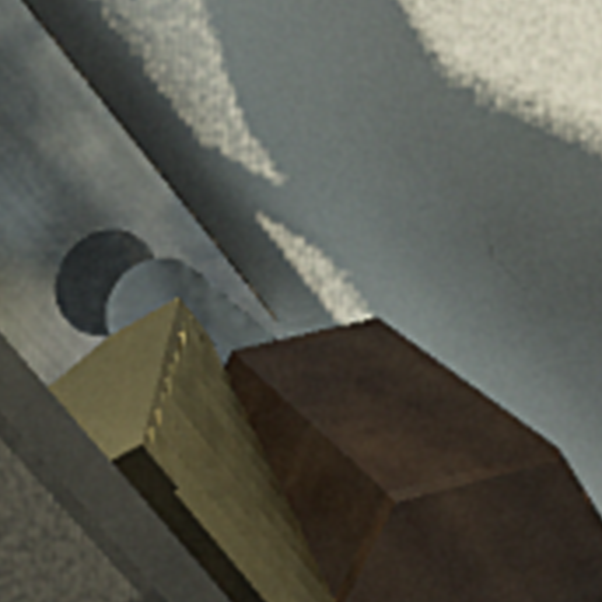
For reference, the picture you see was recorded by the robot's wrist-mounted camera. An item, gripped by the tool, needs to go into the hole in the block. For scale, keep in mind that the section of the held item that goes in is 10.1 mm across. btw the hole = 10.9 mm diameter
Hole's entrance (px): [107, 283]
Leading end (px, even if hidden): [153, 305]
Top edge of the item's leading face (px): [154, 265]
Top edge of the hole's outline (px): [107, 229]
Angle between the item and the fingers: 22 degrees
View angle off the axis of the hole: 28 degrees
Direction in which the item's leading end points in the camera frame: [-0.30, -0.43, 0.85]
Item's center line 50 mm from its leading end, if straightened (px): [440, 538]
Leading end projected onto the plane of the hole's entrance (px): [115, 275]
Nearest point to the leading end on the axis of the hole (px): [144, 314]
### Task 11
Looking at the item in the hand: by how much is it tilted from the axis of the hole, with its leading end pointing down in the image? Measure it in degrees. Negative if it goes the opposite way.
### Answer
-1
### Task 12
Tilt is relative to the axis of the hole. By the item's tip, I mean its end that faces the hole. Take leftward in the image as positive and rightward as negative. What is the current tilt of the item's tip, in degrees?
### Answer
-3°
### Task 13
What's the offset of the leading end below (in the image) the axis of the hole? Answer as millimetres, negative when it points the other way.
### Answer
-1
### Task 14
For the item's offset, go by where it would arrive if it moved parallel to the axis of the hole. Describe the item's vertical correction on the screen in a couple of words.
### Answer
Move it down
